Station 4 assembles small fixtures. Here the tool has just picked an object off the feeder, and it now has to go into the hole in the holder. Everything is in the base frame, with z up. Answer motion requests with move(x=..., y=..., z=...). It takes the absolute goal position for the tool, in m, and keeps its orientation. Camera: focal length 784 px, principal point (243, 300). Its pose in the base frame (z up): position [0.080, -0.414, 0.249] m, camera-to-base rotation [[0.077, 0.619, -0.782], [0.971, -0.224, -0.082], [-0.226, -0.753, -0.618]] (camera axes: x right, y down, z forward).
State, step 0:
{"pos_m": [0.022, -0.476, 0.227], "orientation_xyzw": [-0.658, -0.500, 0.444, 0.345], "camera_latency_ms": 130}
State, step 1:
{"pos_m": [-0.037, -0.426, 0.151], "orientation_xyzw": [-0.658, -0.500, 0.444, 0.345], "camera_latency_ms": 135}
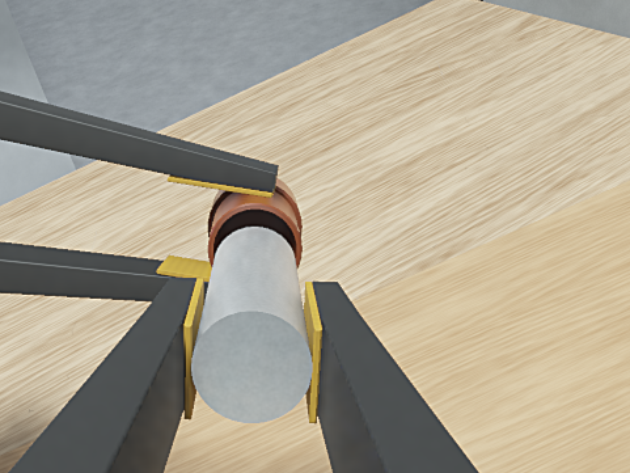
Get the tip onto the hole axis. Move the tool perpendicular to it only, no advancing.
move(x=-0.038, y=-0.425, z=0.153)
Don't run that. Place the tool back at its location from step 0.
move(x=0.022, y=-0.476, z=0.227)
